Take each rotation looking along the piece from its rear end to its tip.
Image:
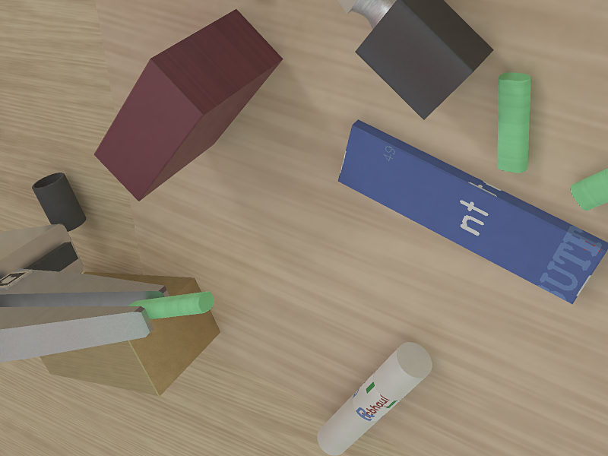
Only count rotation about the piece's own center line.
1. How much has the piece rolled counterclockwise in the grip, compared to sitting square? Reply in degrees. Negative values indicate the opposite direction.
11
